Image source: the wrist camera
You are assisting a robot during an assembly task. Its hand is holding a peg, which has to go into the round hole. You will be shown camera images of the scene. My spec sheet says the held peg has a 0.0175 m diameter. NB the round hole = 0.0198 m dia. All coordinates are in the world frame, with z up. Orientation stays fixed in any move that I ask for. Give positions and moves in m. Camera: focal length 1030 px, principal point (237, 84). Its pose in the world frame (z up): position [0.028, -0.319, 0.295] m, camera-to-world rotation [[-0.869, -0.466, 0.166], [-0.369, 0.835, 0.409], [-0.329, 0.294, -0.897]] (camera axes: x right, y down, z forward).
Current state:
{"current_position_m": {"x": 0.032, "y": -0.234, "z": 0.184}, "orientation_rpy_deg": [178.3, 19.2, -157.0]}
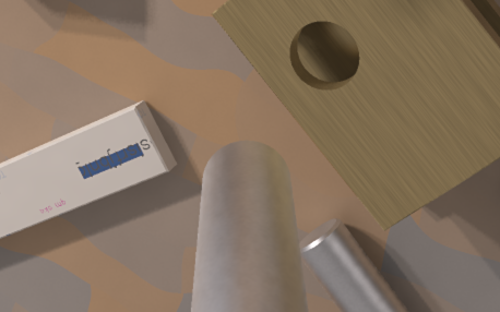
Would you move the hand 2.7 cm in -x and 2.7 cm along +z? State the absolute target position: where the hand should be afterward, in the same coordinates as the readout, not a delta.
{"x": 0.005, "y": -0.234, "z": 0.211}
